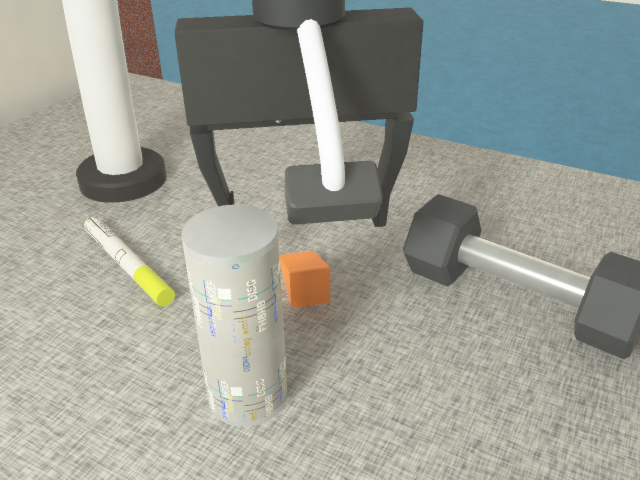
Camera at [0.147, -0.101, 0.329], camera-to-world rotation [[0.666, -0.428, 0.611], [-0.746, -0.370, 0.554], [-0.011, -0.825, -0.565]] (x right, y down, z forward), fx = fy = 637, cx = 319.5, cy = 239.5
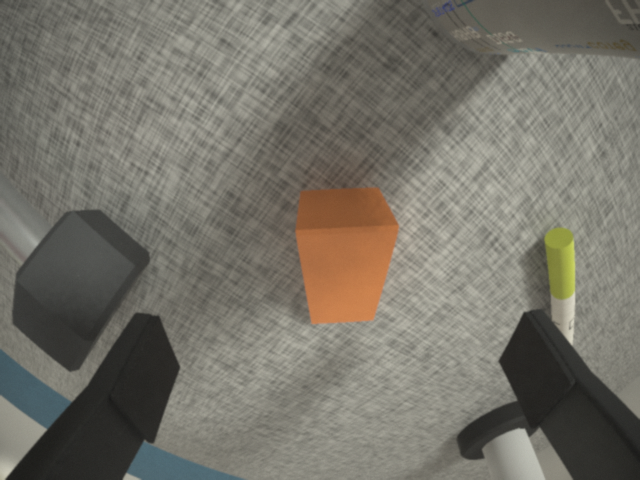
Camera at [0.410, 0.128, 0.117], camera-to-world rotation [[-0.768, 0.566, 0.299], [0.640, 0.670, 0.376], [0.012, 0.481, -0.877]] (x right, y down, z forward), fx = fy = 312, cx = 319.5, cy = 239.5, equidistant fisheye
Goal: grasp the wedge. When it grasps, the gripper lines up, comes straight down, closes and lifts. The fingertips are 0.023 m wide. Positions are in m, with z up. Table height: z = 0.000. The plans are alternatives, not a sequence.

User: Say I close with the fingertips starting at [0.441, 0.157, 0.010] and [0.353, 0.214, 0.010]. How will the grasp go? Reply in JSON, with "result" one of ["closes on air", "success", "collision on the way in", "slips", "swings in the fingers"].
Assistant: {"result": "collision on the way in"}

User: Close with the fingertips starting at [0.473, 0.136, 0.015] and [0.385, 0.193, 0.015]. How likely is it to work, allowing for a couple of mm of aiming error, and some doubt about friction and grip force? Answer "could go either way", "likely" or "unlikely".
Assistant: likely

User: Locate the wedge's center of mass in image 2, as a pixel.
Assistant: [343, 257]

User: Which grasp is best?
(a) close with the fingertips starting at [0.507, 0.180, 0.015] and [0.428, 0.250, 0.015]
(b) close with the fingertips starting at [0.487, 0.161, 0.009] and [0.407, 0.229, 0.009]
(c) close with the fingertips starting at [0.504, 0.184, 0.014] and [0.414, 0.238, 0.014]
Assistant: (b)

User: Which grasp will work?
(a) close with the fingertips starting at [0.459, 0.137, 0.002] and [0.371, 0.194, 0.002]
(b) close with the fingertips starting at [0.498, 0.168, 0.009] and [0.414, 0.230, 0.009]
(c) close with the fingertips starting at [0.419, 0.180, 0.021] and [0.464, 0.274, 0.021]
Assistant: (b)

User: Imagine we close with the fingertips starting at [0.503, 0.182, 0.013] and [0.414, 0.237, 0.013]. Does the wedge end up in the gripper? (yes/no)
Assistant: yes

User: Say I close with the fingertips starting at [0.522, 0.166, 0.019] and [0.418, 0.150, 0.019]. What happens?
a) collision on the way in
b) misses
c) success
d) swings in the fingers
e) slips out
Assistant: e

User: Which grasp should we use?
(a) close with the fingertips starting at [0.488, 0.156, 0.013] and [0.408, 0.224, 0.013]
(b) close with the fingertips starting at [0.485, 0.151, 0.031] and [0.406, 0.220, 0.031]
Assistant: (a)
